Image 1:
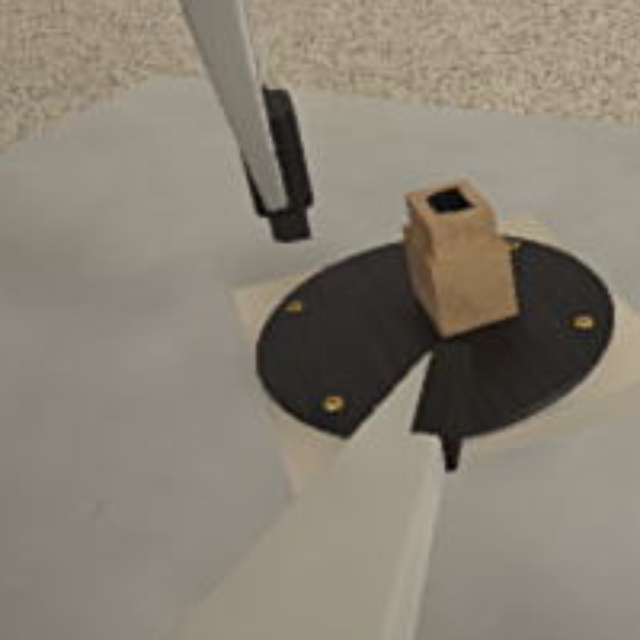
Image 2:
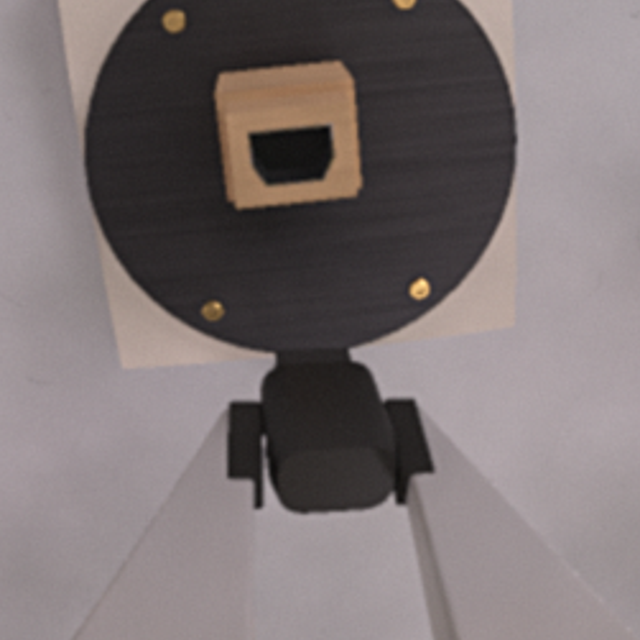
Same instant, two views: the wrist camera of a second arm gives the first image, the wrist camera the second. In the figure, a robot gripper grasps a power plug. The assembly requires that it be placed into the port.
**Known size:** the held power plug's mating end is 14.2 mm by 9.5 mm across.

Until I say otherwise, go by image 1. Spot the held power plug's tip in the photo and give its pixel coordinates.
[291, 229]
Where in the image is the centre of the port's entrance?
[447, 201]
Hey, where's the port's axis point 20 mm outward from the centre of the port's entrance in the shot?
[437, 132]
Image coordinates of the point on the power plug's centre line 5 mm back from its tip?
[286, 212]
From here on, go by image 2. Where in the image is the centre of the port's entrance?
[292, 156]
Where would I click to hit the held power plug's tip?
[310, 369]
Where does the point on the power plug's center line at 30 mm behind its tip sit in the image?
[333, 464]
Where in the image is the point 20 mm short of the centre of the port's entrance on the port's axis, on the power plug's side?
[299, 191]
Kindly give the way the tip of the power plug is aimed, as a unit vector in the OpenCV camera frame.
[-0.05, -0.28, 0.96]
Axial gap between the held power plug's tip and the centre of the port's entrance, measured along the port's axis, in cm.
0.37 cm
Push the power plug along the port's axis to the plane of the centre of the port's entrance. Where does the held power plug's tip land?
[309, 359]
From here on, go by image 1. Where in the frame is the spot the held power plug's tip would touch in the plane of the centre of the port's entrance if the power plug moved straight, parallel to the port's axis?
[294, 241]
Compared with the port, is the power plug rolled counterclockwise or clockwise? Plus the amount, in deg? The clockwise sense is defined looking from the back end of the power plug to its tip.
Clockwise, 6.2°
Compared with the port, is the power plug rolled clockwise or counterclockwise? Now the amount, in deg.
Clockwise, 6.2°
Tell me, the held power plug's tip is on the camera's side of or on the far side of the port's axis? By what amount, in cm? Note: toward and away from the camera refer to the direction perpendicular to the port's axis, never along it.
Camera's side, 0.69 cm
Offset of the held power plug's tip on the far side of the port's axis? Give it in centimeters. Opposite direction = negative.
-0.69
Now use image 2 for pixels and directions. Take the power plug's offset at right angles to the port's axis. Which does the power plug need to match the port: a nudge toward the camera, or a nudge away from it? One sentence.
It needs a nudge toward the camera.
